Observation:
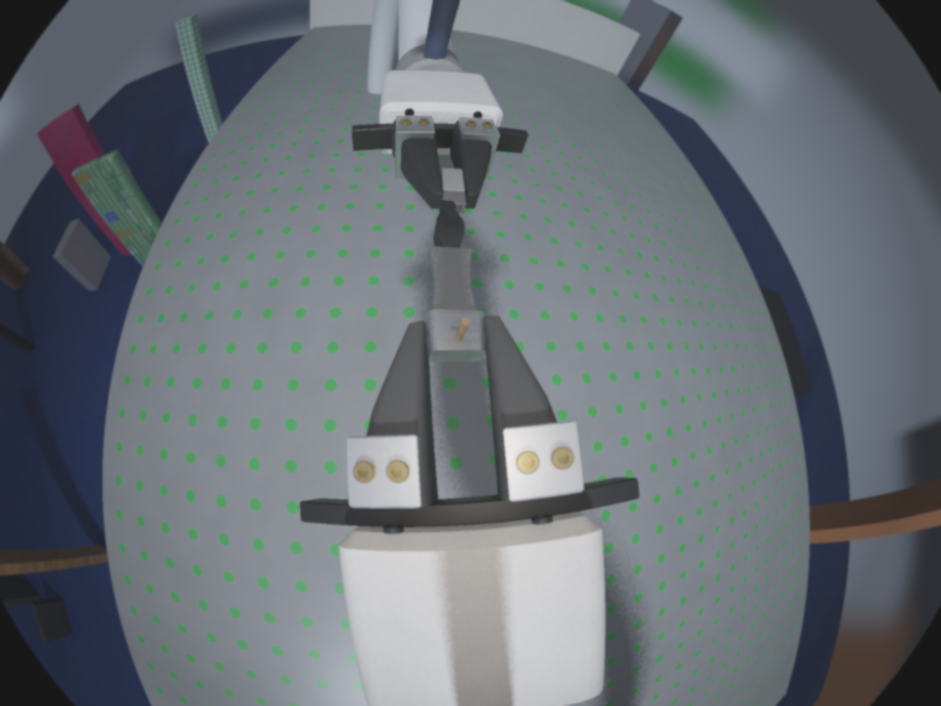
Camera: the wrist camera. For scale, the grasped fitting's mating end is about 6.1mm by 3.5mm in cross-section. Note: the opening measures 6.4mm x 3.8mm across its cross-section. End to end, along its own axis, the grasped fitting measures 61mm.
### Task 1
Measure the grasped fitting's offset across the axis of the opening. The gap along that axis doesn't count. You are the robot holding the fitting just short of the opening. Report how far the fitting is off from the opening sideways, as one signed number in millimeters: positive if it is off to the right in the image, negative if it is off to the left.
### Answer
-2.5 mm
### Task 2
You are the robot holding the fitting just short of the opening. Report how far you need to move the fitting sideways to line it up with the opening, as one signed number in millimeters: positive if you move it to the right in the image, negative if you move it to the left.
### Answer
+2.5 mm
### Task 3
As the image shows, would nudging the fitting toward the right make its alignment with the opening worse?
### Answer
No
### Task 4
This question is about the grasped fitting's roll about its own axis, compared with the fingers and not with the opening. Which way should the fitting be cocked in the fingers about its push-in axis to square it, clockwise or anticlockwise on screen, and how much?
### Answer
anticlockwise, 13°
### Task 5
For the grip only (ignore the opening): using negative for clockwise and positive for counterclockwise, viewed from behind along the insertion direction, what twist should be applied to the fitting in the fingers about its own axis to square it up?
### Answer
13°
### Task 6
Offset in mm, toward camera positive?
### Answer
6.0 mm
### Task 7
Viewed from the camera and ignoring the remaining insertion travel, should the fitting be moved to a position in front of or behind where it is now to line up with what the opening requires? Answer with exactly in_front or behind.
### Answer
behind
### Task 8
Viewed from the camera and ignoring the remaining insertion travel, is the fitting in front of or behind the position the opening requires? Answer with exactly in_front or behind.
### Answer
in_front
